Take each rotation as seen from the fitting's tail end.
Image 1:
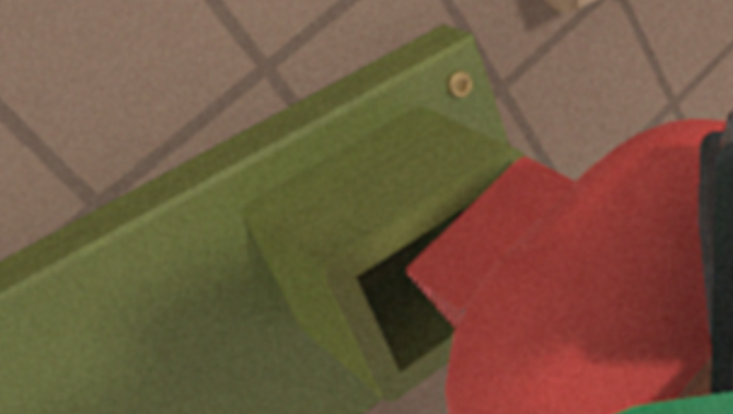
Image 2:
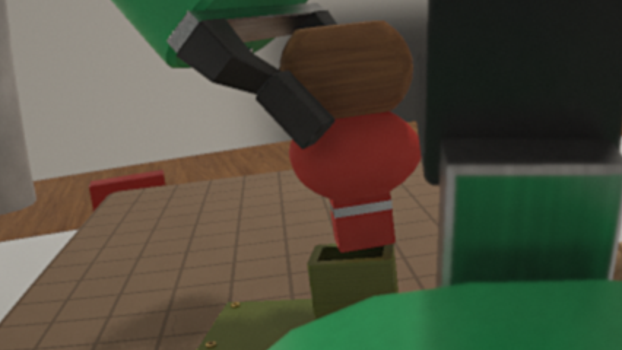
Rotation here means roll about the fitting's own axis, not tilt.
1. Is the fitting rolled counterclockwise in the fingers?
yes
